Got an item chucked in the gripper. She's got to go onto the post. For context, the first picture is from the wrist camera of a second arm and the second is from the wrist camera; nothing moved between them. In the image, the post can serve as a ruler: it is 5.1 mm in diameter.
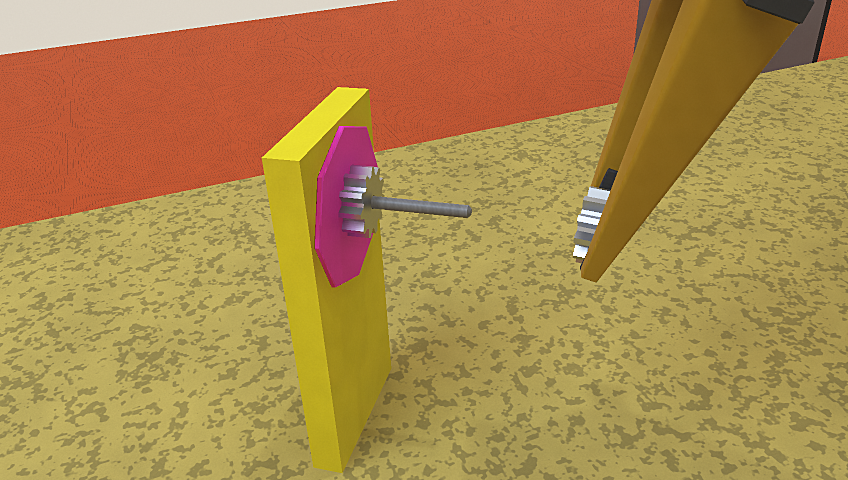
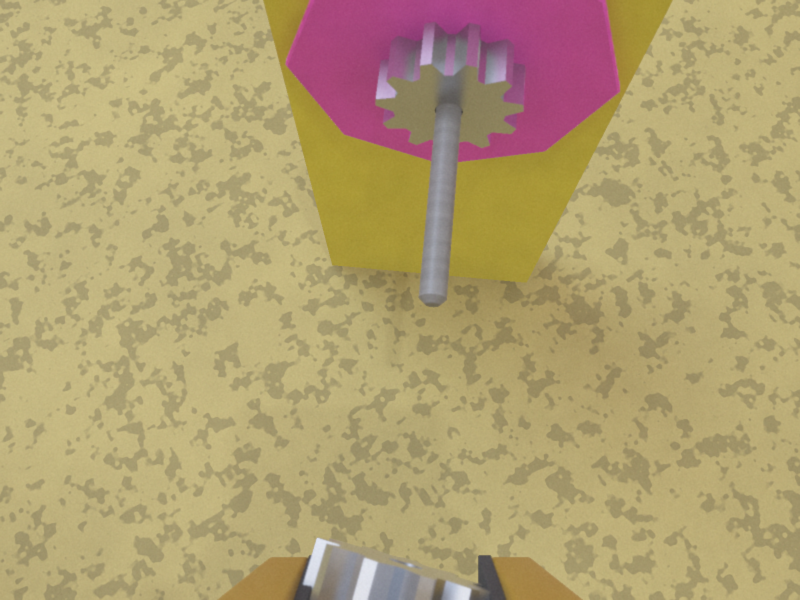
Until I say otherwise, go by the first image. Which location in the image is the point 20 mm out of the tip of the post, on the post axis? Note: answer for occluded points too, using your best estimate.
[522, 217]
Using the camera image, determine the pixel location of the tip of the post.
[471, 211]
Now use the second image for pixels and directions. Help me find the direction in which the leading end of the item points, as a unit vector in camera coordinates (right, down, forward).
[0.27, -0.92, 0.29]
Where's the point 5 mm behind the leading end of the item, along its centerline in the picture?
[396, 597]
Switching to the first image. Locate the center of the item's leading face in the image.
[584, 224]
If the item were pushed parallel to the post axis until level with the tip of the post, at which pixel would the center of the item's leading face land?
[470, 212]
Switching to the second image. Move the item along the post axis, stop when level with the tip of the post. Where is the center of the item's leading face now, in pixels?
[428, 304]
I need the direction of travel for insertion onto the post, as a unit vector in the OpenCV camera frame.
[0.10, -0.94, 0.32]
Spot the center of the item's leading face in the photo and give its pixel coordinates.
[405, 563]
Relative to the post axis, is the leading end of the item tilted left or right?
Right
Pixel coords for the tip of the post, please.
[432, 304]
